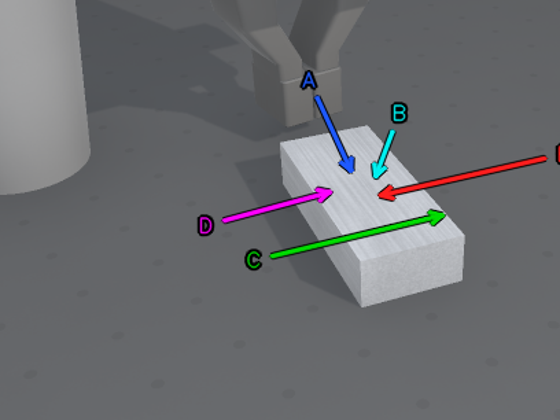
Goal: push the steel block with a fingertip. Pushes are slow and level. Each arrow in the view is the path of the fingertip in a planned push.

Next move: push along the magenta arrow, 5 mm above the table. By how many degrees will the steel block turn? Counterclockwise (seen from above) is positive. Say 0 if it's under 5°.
-30
